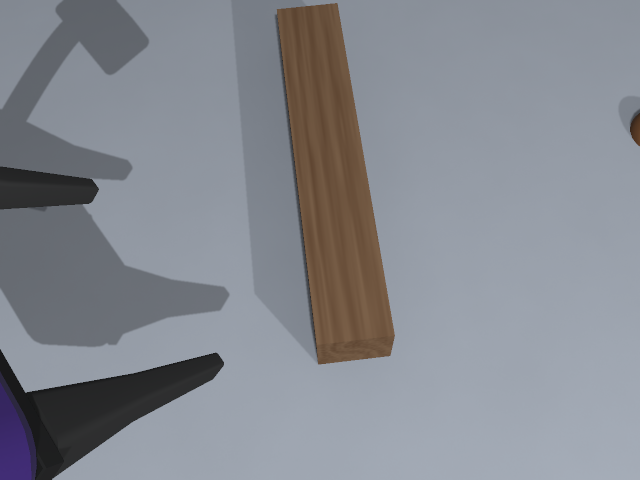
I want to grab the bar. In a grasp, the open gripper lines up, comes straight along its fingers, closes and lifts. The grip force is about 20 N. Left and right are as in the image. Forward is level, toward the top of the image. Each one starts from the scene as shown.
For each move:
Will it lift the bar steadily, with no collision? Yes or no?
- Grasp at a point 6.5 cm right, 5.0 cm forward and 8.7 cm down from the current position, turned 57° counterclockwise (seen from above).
Yes
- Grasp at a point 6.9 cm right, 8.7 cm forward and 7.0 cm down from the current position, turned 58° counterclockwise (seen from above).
Yes
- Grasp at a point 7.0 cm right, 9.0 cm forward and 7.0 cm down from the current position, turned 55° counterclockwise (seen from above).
Yes
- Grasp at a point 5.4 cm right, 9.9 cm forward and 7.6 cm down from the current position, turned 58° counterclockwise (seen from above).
Yes
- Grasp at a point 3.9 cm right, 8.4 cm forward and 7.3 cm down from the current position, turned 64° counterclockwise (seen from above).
No
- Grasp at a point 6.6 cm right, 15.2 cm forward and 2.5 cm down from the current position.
No
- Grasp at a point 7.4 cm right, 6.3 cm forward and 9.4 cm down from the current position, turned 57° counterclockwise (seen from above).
No
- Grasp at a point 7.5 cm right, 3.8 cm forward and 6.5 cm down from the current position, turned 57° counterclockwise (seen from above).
Yes
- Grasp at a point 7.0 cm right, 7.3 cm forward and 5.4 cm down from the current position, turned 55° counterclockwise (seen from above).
No
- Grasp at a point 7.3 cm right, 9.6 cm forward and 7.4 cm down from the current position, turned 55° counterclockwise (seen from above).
Yes
